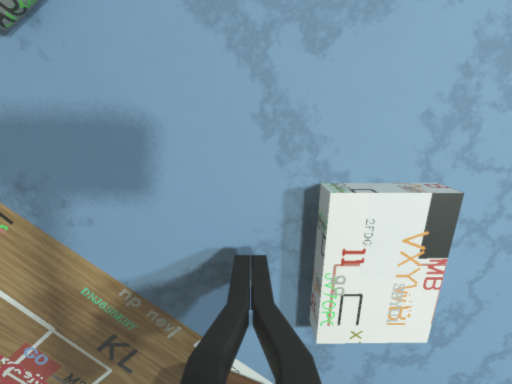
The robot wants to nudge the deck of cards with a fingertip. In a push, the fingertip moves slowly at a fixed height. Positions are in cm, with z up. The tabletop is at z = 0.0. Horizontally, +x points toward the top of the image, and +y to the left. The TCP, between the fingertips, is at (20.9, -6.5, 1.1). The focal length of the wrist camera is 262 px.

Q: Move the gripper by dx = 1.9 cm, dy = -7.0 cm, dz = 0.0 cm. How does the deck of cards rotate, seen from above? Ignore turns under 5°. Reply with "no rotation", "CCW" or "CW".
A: CW
